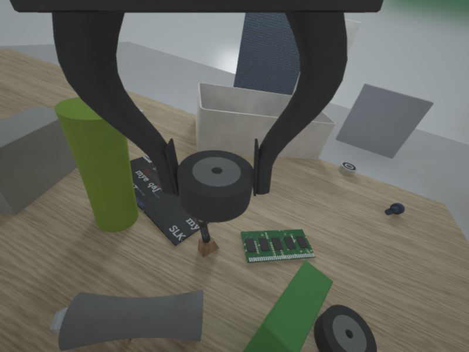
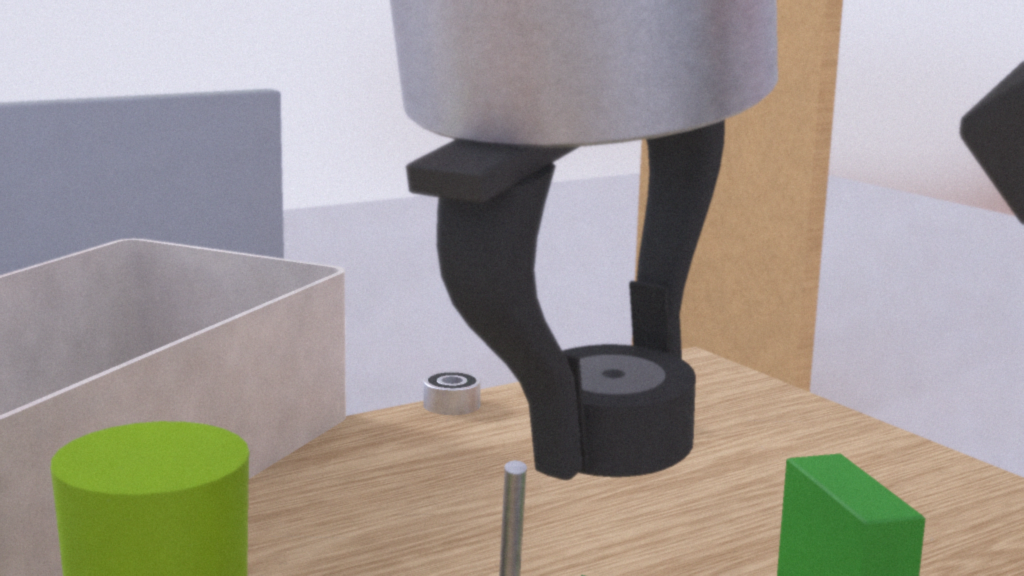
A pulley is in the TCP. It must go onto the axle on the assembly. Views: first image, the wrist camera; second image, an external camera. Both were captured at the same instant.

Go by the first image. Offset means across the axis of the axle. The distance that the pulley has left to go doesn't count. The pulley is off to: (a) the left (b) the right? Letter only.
b
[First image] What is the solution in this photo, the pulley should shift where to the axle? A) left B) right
A
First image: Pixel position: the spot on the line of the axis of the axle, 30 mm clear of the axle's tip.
x=182, y=139
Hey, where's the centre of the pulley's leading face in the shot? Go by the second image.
x=612, y=442
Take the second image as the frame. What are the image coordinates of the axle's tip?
x=515, y=467
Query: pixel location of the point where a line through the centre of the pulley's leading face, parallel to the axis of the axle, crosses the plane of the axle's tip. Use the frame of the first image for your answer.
x=216, y=201
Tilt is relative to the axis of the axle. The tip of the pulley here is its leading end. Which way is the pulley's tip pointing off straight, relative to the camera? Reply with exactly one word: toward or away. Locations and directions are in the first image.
toward
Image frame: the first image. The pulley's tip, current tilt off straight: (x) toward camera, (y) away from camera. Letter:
x
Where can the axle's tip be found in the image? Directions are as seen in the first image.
x=192, y=179
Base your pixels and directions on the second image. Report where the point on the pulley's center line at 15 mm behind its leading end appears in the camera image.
x=613, y=382
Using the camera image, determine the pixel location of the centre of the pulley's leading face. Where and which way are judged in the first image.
x=215, y=196
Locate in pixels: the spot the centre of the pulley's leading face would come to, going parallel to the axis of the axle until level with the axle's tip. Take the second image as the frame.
x=610, y=460
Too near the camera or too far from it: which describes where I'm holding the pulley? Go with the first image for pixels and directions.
Too near the camera.
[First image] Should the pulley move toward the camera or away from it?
away
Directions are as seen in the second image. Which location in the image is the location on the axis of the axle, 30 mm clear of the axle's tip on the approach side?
x=522, y=356
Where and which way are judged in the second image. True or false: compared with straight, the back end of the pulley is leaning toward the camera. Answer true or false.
false
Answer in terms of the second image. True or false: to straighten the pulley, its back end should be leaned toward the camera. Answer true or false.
true
